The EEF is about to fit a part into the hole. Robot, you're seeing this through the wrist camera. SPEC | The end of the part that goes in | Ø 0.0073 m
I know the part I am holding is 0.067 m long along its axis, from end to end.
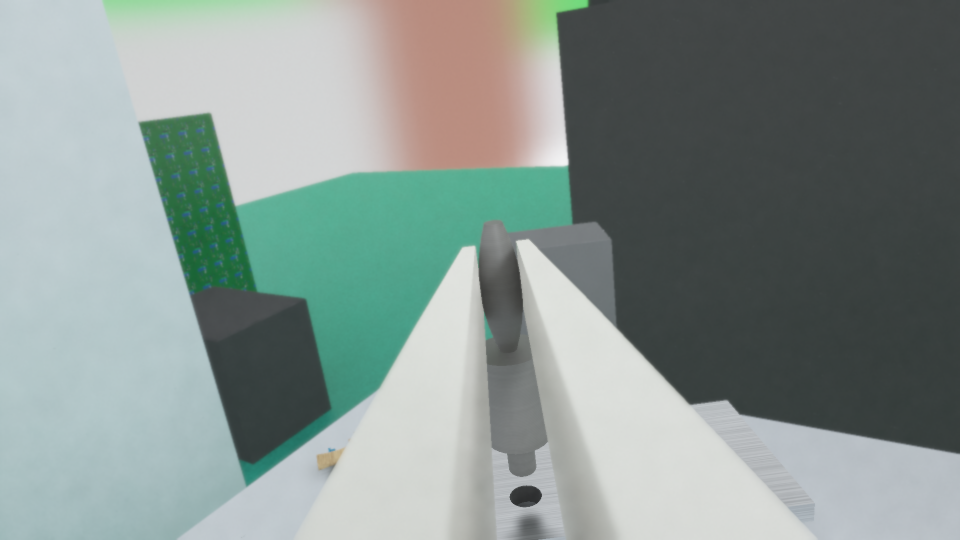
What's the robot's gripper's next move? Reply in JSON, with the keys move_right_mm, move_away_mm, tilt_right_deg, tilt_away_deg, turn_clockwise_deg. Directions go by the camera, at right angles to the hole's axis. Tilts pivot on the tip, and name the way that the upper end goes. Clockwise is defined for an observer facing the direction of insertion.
{"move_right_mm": -0.1, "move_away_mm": 0.0, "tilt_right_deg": 0, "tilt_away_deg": 0, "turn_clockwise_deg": 0}

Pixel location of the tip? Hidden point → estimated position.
(522, 468)

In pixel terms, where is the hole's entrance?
(525, 496)

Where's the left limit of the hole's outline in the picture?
(510, 497)

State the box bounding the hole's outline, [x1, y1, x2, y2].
[510, 485, 541, 506]

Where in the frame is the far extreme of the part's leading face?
(521, 459)

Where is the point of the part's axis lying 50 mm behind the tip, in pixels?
(501, 291)

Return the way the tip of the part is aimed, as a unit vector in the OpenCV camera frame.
[0.12, 0.94, 0.31]

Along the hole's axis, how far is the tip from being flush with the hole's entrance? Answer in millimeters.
9 mm

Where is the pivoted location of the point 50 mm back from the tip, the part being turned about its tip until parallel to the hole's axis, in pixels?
(501, 291)

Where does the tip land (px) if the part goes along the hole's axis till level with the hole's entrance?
(526, 495)
